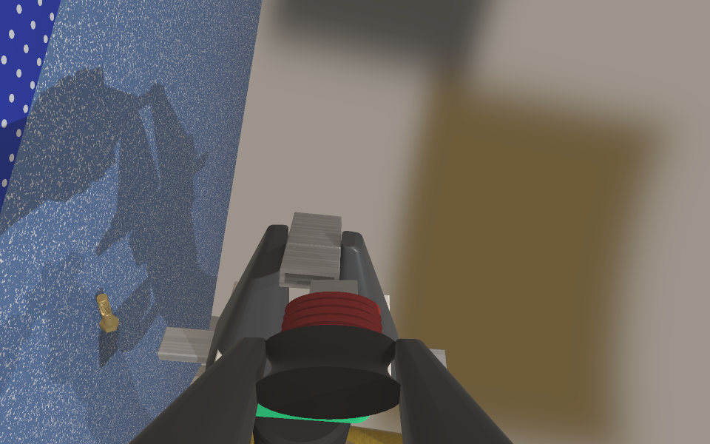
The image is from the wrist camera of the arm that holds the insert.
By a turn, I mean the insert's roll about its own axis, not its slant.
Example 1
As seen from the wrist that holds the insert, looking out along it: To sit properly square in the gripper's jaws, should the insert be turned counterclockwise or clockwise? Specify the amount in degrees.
0.0°
